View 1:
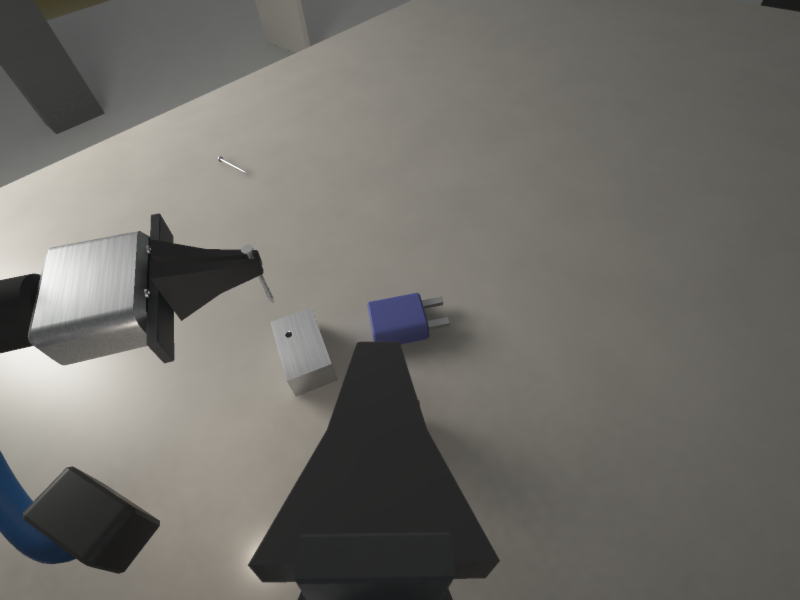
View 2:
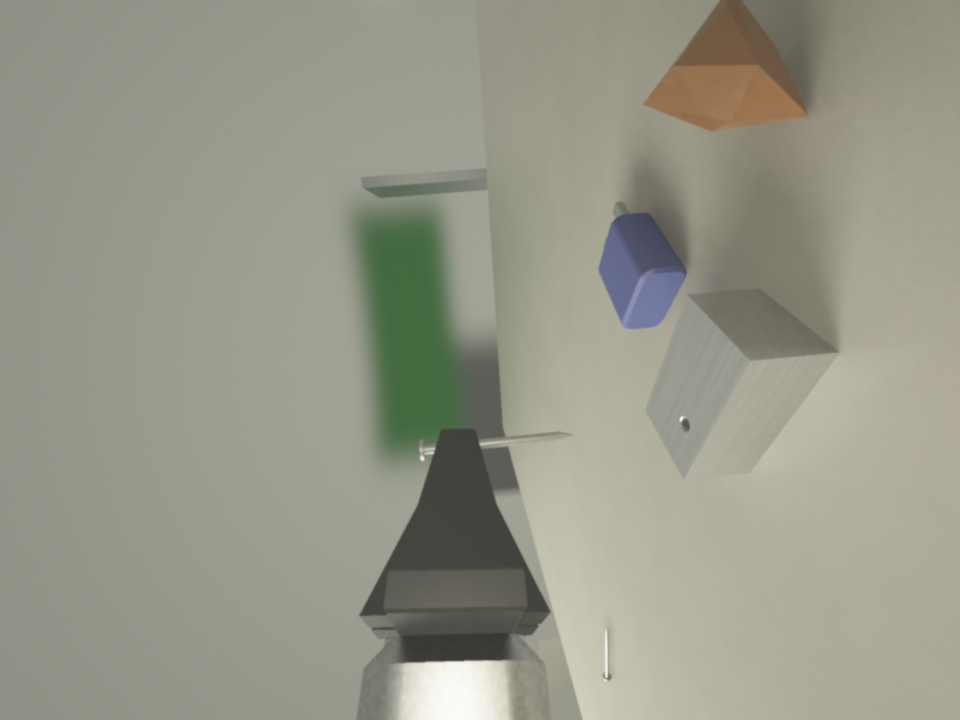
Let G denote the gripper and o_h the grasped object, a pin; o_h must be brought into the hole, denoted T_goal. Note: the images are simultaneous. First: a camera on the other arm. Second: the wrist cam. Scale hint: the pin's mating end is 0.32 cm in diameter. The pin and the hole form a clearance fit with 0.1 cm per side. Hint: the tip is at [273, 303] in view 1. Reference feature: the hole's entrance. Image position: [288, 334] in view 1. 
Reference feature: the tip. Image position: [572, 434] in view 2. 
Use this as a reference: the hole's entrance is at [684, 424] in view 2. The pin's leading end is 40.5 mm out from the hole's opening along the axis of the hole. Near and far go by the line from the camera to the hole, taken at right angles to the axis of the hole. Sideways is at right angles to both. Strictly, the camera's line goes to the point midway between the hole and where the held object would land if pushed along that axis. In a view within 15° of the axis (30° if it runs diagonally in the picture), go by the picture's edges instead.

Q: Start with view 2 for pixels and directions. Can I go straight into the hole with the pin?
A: Yes. It's lined up and straight, so slide it straight in.
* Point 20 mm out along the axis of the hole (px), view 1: [281, 319]
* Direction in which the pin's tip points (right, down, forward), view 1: [0.07, 0.63, 0.78]
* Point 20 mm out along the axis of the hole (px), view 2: [629, 430]
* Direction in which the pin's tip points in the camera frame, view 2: [1.00, -0.09, 0.03]
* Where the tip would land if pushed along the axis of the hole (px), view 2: [685, 423]
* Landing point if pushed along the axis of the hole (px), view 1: [288, 335]
